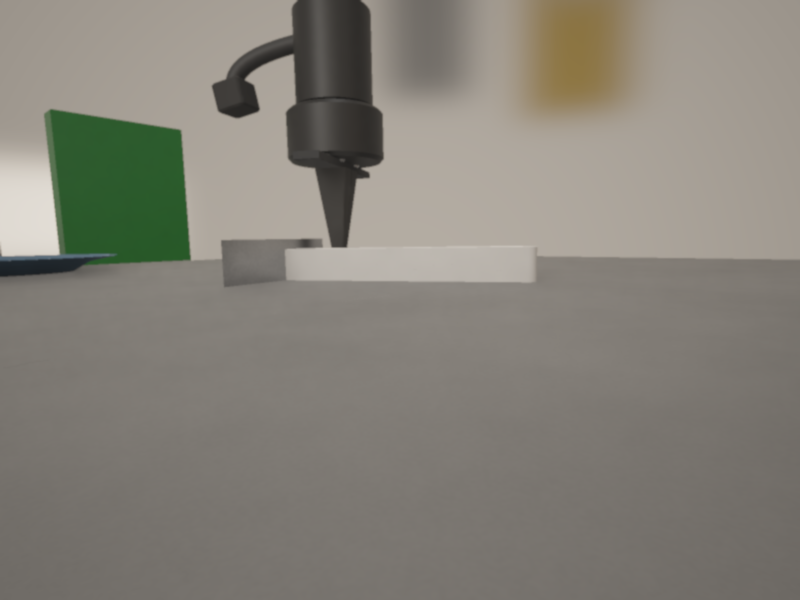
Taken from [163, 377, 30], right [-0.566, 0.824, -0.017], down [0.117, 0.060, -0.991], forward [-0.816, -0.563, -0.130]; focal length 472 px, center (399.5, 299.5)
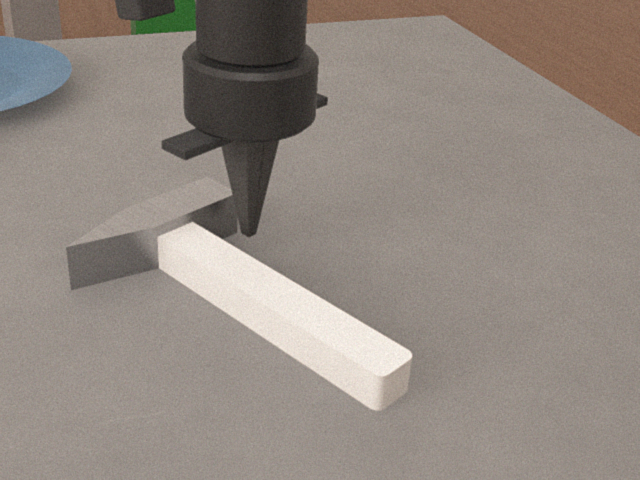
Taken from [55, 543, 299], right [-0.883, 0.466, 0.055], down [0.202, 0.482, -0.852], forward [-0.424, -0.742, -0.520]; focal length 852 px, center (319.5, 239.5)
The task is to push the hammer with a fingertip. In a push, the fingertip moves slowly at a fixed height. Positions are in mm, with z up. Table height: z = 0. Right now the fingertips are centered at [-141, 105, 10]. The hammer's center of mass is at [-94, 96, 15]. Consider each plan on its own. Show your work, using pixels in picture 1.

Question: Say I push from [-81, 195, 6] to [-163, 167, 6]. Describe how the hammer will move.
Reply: Center of mass: [290, 259]
Path: [382, 275] to [414, 267]
Looking along the push, its line passes 90 mm right of the center of mass.
Pushing on the right turns it counterclockwise.
Answer: It slides, and turns counterclockwise by about 35° (seen from above).

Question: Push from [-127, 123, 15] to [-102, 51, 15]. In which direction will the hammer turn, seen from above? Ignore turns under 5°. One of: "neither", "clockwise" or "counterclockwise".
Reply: Center of mass: [290, 259]
Path: [343, 257] to [261, 258]
Looking along the push, its line passes 22 mm right of the center of mass.
Pushing on the right turns it counterclockwise.
Answer: counterclockwise
